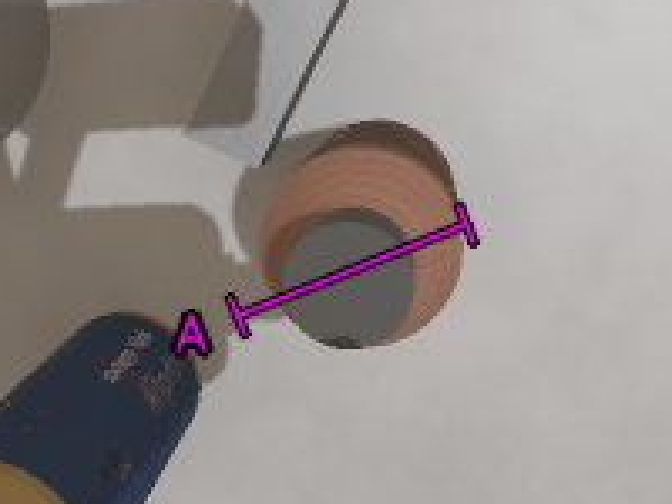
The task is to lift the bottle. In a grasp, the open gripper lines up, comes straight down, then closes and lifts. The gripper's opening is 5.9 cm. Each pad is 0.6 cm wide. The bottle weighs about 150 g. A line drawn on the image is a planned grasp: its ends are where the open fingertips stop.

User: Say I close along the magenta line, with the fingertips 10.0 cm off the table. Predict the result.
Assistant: It's held firmly, and lifts cleanly.
